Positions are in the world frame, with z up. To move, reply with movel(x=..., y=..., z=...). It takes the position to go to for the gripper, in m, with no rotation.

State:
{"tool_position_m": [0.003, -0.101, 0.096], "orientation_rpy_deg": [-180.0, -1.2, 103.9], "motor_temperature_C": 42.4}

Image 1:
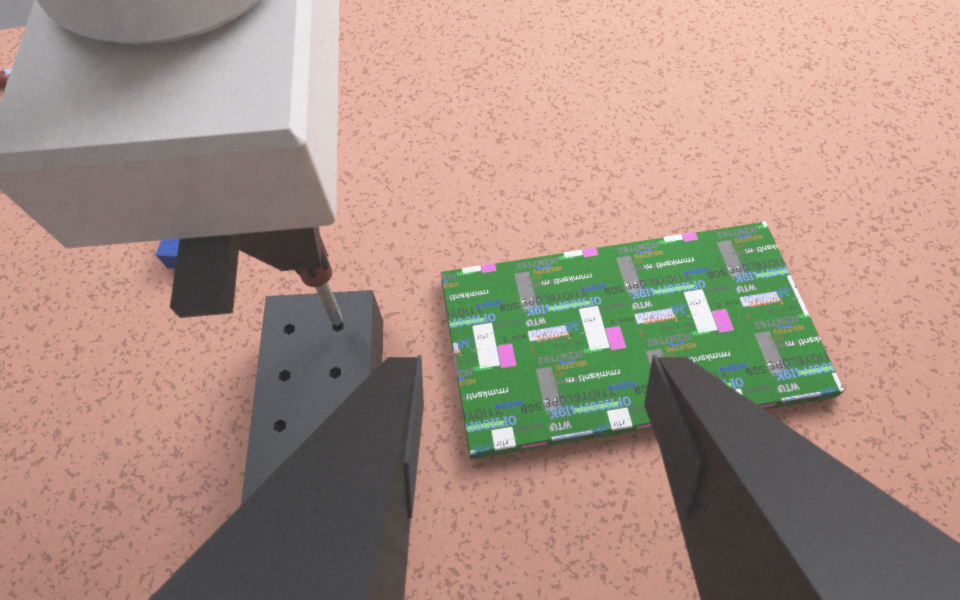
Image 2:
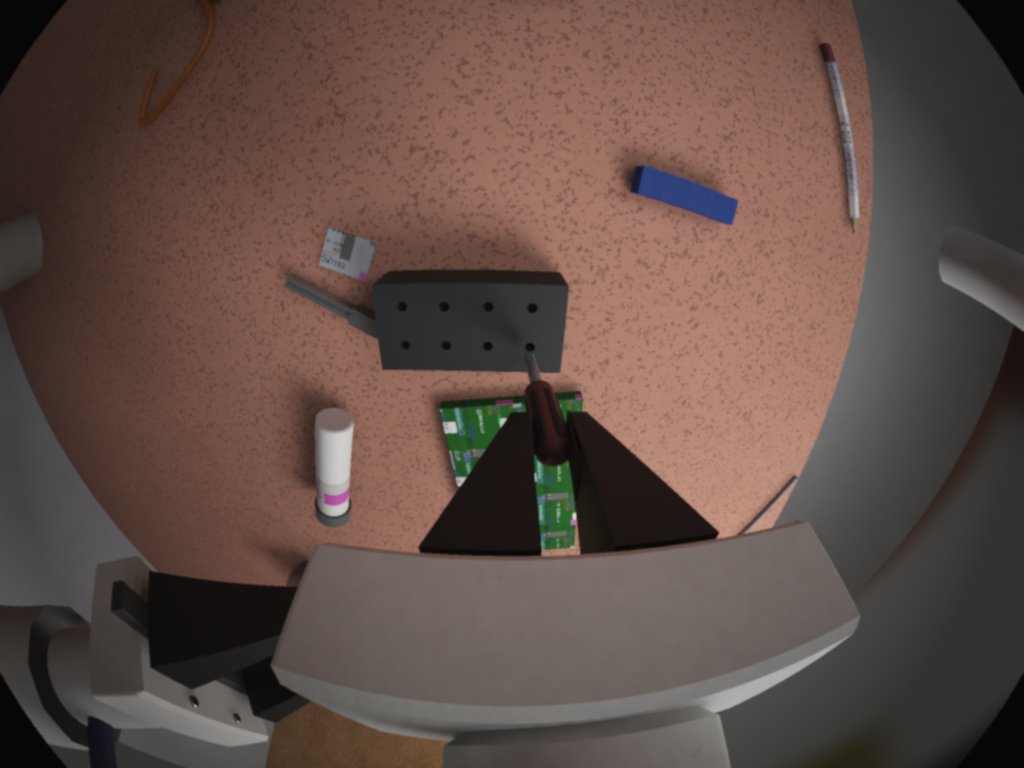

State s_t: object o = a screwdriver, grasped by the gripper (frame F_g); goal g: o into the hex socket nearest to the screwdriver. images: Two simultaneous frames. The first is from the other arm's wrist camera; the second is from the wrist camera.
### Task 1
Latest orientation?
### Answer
[-180.0, -1.2, 103.9]
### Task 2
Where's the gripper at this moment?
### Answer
[0.003, -0.101, 0.096]
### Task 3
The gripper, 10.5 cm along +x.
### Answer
movel(x=0.108, y=-0.101, z=0.096)
